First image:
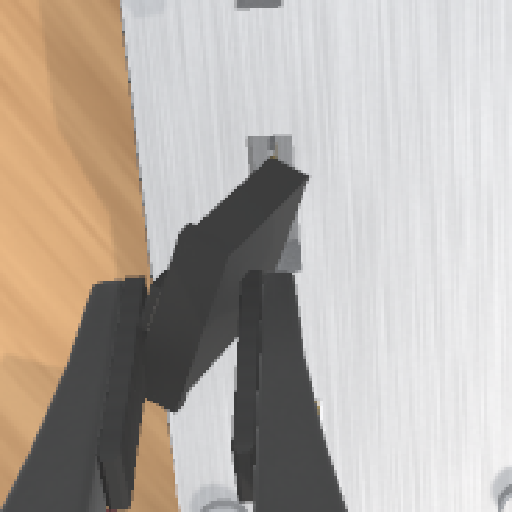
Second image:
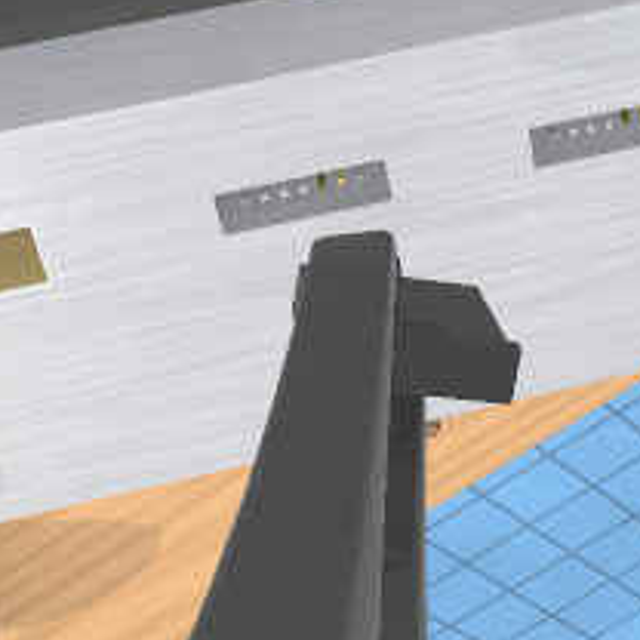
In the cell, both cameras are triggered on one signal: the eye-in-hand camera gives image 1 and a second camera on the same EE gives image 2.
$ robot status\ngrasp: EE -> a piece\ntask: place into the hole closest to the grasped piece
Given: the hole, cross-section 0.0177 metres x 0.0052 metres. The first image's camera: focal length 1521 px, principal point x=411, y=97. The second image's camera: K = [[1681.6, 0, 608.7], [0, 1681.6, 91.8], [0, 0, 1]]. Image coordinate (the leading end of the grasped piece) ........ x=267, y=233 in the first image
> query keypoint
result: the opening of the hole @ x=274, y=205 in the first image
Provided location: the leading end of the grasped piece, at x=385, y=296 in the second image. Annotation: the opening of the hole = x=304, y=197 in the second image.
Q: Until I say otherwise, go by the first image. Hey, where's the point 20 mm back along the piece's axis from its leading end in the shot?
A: x=179, y=322
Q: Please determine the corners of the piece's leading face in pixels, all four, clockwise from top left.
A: x=271, y=155, x=310, y=174, x=263, y=307, x=226, y=288
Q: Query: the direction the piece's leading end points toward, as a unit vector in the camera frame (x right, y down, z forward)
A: [0.32, -0.33, 0.89]
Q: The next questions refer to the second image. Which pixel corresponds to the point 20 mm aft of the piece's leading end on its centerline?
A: x=408, y=363
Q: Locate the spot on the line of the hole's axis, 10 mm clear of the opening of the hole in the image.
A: x=312, y=254
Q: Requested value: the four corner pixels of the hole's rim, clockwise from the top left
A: x=213, y=195, x=384, y=159, x=392, y=199, x=224, y=236
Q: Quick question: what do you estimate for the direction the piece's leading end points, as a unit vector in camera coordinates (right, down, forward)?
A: [-0.23, -0.16, 0.96]
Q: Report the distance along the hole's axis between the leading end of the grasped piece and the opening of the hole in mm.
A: 19 mm
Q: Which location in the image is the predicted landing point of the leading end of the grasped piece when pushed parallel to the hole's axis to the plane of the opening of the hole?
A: x=363, y=187
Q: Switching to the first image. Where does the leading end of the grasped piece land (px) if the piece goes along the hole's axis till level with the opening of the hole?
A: x=273, y=157
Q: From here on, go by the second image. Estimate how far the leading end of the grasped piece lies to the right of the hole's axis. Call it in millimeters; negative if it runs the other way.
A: +6
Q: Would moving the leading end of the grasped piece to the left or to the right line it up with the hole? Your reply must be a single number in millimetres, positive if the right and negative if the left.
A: -6
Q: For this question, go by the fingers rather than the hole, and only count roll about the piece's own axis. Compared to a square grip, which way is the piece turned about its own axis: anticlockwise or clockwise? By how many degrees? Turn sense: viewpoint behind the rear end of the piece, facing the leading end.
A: Clockwise, 22°
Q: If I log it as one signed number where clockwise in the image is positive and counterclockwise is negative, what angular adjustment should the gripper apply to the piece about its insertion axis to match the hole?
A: -22°
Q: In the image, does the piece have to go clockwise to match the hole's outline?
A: No.
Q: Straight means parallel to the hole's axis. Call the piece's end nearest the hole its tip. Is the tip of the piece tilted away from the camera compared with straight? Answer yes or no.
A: yes
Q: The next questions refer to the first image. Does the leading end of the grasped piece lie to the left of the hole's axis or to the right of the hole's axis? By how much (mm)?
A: Left, 1 mm
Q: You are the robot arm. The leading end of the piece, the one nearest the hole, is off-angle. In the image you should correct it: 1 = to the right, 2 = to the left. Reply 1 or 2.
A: 2
